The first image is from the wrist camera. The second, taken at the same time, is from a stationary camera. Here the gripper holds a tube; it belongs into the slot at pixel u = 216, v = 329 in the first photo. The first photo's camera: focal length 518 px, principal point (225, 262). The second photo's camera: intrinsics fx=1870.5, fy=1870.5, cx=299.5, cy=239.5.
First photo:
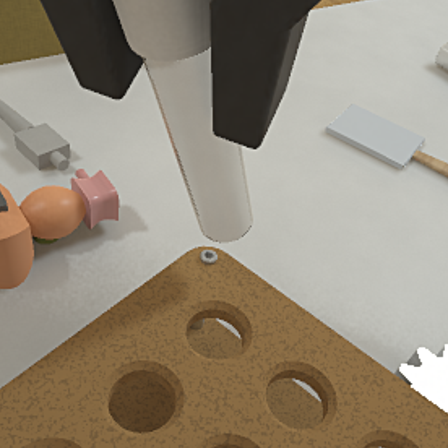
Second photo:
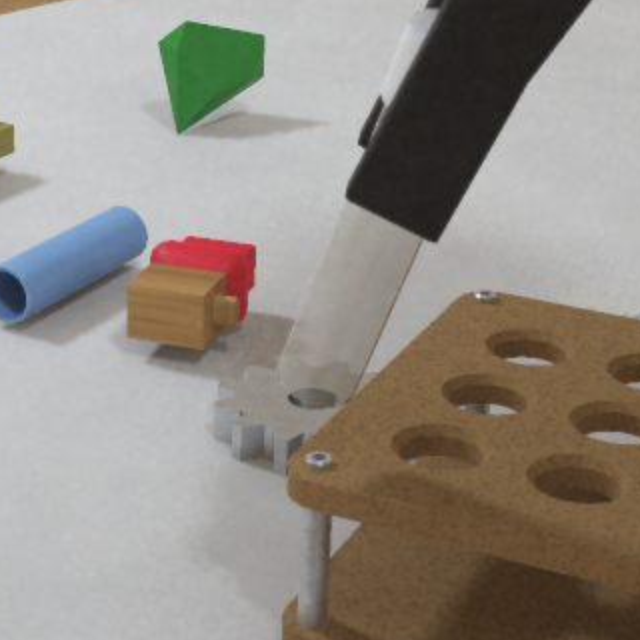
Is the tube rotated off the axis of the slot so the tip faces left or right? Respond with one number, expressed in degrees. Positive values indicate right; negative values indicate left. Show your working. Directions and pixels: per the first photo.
Tip at (226, 221)
50 mm back along its center line: (181, 41)
If it were straight, that would be at (274, 6)
The difference has a component of 78.7 px left
At about 6.23 px/mm, that's 78.7 / 6.23 = 12.6 mm
Its back end leans asin(12.6 / 50) = 15° that way, so its tip points right
Answer: 15
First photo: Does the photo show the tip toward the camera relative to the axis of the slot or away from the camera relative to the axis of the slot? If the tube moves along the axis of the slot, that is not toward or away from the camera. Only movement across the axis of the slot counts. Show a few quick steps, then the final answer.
The first photo: tip at (226, 221), slot at (216, 329)
The second photo: tip at (314, 382), slot at (441, 446)
Let g be the gap along the axis, d the offset away from the first photo's camera, and s the offset to the right in the first photo
s ≈ -3.7 mm
In the first photo it looks 25.3 mm out along the axis: 0.58 g + 0.82 d + 0.02 s = 25.3
In the second photo it looks 8.4 mm out along the axis: 0.9 g - 0.08 d + 0.44 s = 8.4
Solving: g = 13.1 mm, d = 21.7 mm
Answer: Away
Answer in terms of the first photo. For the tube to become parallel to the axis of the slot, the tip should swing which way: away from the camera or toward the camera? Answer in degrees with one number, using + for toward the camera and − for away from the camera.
16
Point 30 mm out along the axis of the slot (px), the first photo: (240, 238)
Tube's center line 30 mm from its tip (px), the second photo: (378, 233)
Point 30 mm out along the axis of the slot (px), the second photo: (453, 275)
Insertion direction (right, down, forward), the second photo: [-0.04, 0.94, 0.35]
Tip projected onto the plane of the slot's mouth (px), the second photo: (311, 457)
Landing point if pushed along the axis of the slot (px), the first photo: (218, 258)
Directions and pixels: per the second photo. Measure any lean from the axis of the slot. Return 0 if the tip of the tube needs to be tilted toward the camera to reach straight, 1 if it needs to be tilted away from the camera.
0
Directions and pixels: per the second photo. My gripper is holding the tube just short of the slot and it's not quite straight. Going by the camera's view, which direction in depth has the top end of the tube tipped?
Toward the camera
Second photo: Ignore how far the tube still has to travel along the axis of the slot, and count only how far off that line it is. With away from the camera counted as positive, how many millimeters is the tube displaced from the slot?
-6.9 mm
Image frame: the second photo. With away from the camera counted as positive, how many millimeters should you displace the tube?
6.9 mm
